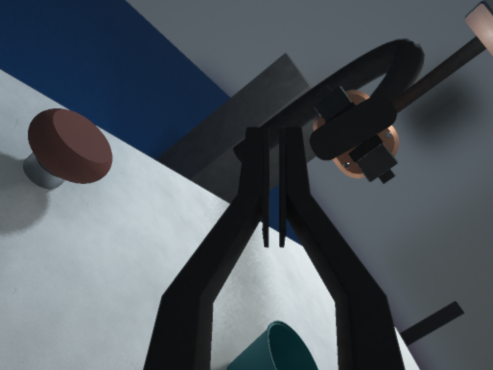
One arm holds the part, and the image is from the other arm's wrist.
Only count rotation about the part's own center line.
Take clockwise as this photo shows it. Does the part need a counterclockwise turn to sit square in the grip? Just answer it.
yes
